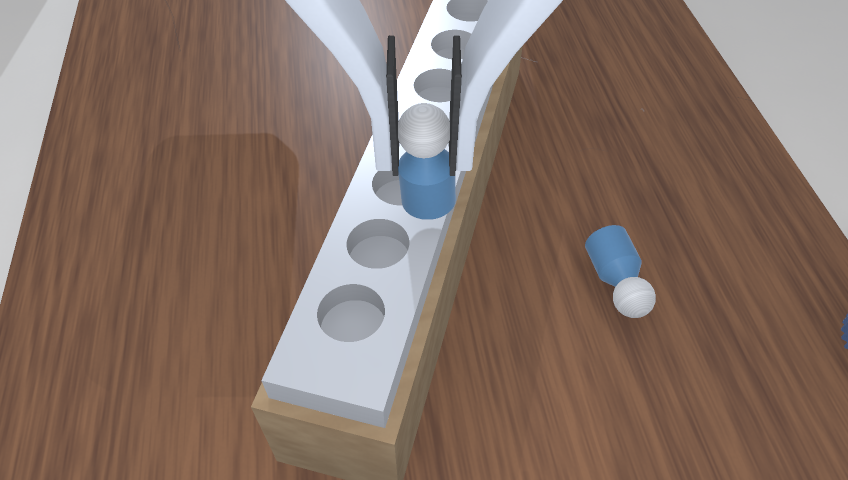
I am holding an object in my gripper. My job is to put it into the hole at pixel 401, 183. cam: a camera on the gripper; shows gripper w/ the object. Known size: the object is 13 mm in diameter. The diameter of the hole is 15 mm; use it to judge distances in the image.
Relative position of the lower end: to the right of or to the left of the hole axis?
right
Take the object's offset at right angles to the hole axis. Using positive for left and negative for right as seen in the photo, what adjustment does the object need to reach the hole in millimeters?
+7 mm
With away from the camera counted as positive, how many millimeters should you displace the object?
11 mm
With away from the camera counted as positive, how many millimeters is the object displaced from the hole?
-11 mm
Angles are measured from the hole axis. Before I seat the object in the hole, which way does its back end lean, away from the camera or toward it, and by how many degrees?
Away from the camera, by 2 degrees.
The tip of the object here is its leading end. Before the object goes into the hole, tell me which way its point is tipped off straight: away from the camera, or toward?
Toward
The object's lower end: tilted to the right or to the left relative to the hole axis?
right
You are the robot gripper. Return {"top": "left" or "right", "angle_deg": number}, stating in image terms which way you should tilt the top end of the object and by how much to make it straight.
{"top": "right", "angle_deg": 3}
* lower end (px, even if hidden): [428, 200]
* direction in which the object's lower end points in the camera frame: [0.05, 0.64, 0.77]
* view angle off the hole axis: 43°
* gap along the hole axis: 6 mm
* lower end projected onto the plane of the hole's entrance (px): [428, 215]
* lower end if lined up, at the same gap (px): [400, 167]
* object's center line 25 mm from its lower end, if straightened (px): [429, 122]
